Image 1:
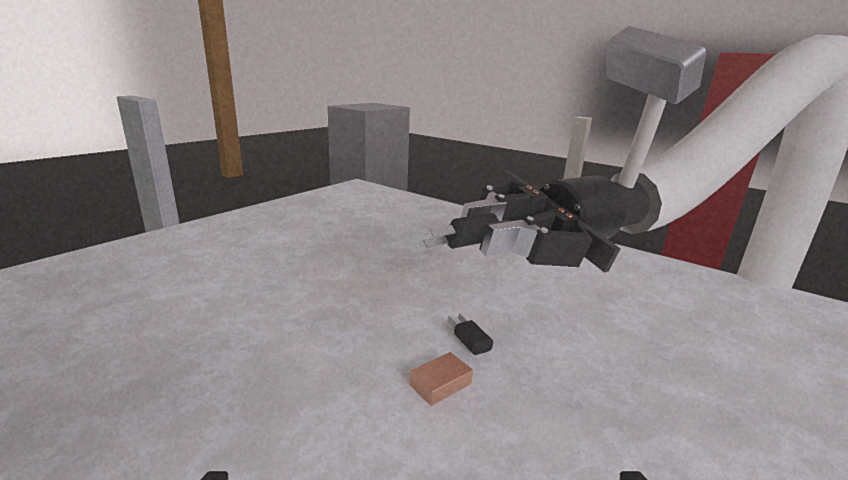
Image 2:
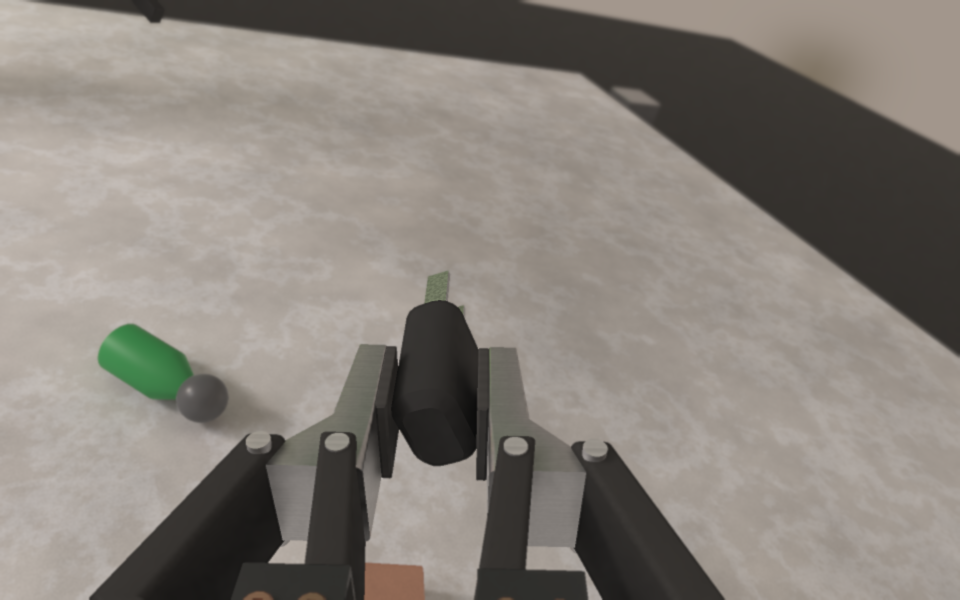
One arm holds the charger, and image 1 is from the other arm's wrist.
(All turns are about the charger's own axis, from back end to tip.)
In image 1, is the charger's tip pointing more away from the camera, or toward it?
toward

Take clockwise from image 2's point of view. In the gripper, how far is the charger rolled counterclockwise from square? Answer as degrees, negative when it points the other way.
20
